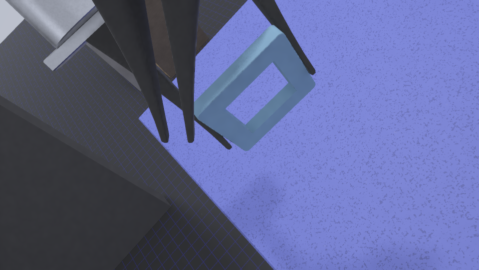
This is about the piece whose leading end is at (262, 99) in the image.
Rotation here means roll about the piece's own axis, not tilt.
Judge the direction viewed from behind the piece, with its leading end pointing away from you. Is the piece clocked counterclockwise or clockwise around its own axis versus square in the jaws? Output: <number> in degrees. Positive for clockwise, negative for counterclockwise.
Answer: 4
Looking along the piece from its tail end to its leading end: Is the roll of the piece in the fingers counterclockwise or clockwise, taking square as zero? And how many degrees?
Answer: Clockwise, 4°
